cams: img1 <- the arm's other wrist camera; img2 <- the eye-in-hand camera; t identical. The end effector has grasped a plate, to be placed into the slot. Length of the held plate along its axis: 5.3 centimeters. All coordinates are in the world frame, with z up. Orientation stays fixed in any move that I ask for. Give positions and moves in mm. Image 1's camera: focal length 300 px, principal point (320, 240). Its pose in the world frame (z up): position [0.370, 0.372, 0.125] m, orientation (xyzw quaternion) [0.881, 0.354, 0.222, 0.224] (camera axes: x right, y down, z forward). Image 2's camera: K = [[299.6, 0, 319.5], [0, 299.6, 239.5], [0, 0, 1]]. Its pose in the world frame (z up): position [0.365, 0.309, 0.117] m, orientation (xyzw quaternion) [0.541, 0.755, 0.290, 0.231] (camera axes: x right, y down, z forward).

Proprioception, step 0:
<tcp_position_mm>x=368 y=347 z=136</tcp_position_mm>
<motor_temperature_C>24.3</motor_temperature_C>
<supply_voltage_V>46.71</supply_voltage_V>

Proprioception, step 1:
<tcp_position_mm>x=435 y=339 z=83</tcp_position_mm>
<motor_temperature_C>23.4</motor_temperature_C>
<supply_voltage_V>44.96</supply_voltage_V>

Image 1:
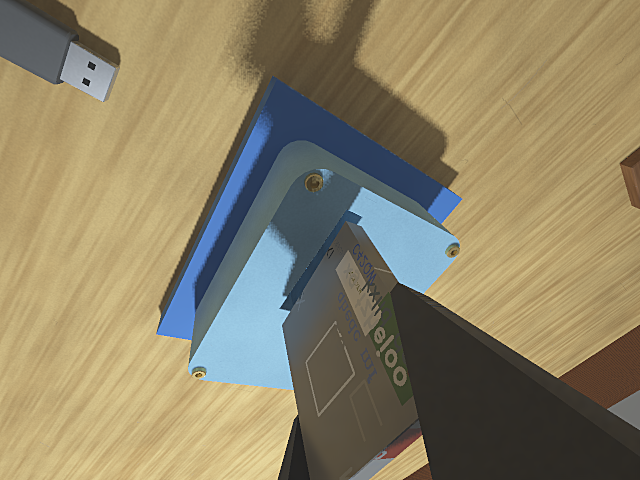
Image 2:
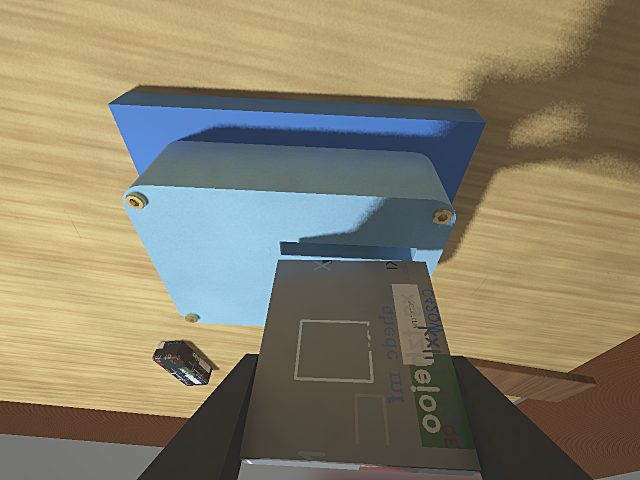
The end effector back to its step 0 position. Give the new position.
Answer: x=368 y=347 z=136

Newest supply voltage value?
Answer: 44.96 V

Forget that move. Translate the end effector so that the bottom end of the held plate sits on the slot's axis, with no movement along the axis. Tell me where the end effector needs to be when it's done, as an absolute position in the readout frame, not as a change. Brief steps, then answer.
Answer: Now at x=435 y=339 z=83
Move by x=3 y=0 z=0
x: 435 + 3 = 438
y: 339 + 0 = 339
z: 83 + 0 = 83
Final answer: x=438 y=339 z=83

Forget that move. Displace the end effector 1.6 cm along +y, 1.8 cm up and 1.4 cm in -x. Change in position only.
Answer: x=-14 y=16 z=18
